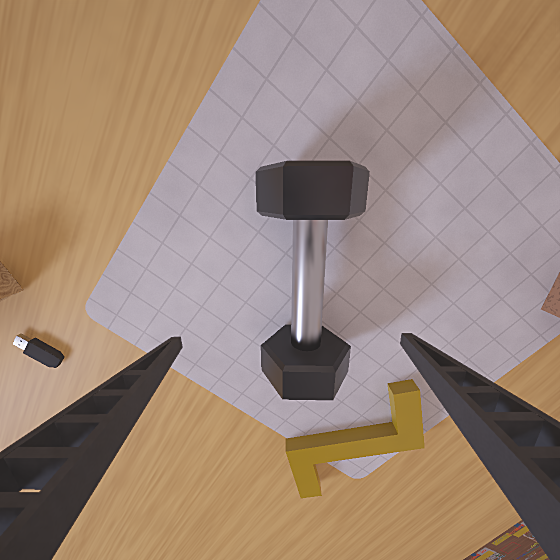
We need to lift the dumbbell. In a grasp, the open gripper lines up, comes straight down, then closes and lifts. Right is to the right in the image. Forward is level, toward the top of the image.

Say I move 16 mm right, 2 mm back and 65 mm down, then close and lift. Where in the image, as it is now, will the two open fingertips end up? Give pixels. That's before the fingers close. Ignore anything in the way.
[241, 292] and [381, 289]

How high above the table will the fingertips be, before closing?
47 mm

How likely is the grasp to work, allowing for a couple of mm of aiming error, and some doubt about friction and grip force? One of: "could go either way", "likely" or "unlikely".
unlikely
